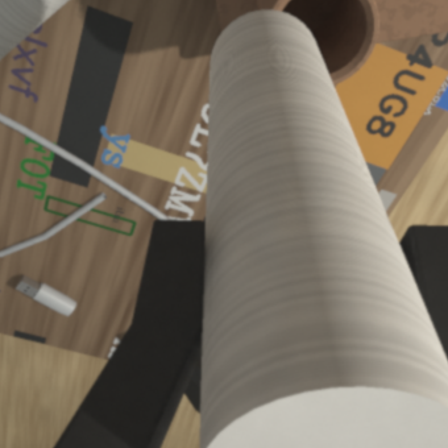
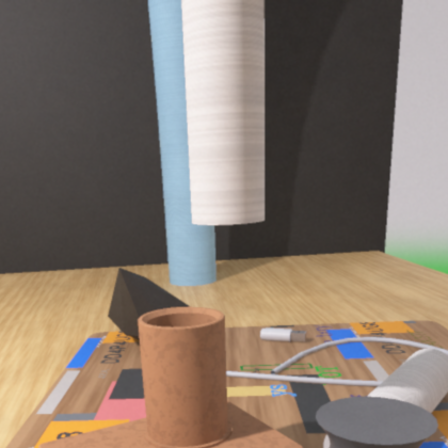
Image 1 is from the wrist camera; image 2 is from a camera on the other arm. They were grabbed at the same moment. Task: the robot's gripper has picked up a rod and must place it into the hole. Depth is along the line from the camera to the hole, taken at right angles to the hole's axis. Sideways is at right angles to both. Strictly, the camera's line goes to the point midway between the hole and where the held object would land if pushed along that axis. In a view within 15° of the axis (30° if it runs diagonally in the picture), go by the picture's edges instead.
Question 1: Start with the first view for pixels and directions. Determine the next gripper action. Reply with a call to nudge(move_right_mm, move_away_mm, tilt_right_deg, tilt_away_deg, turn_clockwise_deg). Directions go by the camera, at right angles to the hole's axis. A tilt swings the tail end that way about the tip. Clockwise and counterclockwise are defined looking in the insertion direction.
nudge(19.2, 11.1, 0, 0, 0)
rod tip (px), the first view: (264, 66)
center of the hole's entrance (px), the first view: (321, 33)
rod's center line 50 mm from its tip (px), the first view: (279, 150)
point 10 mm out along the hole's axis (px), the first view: (326, 43)
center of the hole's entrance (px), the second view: (181, 316)
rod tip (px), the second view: (228, 221)
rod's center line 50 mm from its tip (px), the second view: (225, 87)
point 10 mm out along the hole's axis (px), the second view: (180, 294)
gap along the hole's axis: 39 mm
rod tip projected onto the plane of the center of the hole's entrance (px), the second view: (230, 312)
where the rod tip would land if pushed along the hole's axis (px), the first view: (256, 24)

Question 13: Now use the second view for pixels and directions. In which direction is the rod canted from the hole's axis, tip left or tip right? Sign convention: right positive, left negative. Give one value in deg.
0

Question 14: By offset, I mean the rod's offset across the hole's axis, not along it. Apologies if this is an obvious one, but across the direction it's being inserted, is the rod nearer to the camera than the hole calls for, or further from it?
further

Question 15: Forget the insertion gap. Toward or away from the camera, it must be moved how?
Toward the camera
